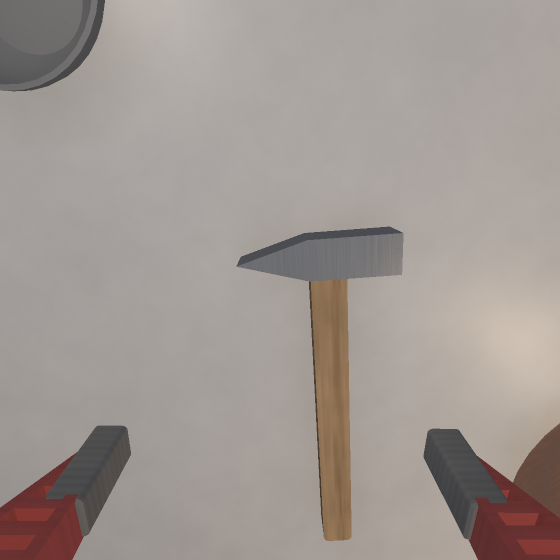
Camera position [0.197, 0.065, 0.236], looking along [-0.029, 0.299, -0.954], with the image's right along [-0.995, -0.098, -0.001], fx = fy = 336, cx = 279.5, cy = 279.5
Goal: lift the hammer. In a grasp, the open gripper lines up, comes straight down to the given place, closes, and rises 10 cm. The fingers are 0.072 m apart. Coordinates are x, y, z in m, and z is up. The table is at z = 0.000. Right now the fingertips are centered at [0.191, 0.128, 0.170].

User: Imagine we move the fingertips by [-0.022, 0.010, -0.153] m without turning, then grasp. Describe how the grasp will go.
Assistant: It's held firmly, and lifts cleanly.

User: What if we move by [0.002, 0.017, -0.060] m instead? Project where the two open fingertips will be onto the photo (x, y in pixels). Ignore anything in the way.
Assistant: [187, 366] and [354, 368]

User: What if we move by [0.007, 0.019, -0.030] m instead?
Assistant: [148, 417] and [355, 419]
